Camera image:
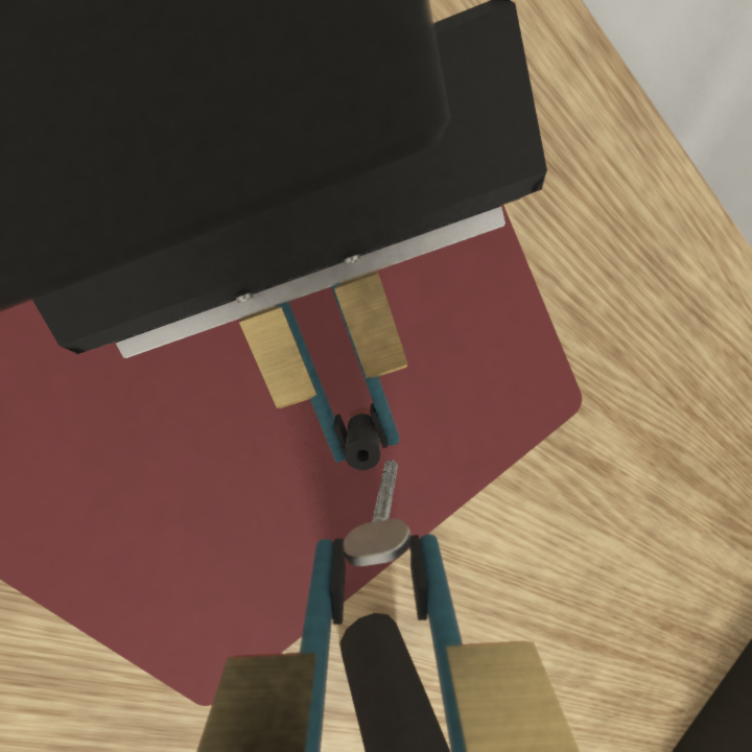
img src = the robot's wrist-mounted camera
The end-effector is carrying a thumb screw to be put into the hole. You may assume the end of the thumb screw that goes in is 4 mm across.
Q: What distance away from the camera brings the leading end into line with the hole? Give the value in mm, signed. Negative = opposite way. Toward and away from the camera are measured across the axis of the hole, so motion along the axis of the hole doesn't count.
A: 0.1

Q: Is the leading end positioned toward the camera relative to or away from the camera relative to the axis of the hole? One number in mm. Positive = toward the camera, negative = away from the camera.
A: 0.1

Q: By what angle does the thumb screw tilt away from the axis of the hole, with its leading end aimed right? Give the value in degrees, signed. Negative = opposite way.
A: 9.9
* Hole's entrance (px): x=362, y=455
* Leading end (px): x=391, y=465
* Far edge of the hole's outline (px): x=363, y=461
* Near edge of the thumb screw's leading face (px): x=391, y=459
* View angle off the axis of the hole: 31.1°
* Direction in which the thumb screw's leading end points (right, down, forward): [0.14, -0.33, 0.93]
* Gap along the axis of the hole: 6.5 mm
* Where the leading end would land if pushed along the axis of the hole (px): x=390, y=454
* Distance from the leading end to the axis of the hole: 8.9 mm
